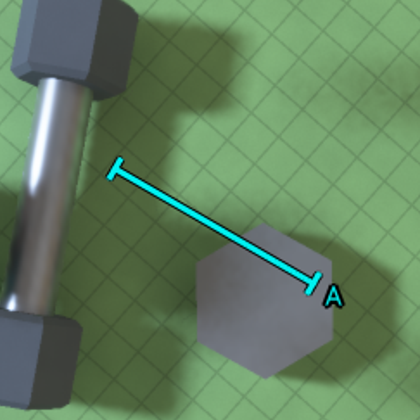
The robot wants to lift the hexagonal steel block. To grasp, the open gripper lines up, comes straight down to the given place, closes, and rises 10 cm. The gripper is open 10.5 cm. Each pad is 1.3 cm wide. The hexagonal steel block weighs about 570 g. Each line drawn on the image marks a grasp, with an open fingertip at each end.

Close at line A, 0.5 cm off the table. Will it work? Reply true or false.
false
